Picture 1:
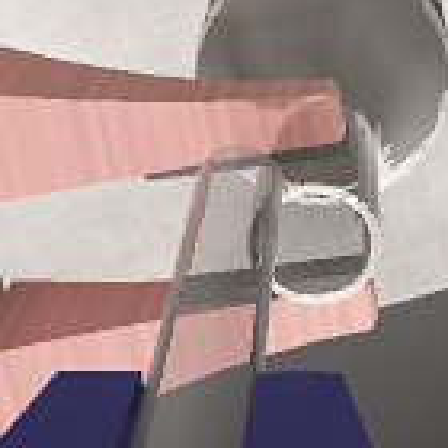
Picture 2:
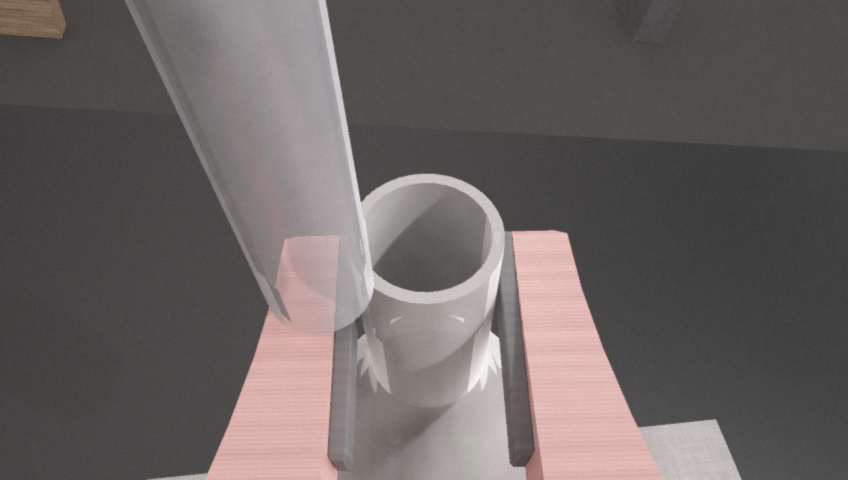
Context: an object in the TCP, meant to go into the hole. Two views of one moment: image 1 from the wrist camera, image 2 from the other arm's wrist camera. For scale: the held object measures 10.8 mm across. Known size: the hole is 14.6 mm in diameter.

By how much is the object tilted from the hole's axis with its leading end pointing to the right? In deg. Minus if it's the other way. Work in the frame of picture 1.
0

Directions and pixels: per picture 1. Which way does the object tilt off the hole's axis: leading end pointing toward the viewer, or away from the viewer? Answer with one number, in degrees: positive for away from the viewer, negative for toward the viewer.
+1

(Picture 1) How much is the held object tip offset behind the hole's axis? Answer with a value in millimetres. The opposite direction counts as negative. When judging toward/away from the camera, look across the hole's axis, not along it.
-8

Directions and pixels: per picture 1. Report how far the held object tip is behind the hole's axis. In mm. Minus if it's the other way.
-8
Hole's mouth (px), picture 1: [314, 245]
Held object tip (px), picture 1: [240, 185]
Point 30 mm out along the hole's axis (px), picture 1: [308, 364]
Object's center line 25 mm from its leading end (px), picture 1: [224, 273]
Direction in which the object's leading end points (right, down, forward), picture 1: [0.01, -0.23, 0.97]
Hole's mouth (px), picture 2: [426, 234]
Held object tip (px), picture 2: [320, 285]
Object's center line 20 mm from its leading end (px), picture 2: [278, 152]
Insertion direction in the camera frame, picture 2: [0.01, 0.56, 0.83]
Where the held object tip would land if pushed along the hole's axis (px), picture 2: [323, 296]
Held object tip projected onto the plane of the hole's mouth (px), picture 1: [241, 178]

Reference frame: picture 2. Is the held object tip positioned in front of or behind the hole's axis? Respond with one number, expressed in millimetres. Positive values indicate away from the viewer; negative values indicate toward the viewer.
-6

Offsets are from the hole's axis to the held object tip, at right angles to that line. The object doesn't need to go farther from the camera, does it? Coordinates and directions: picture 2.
Yes, it does.
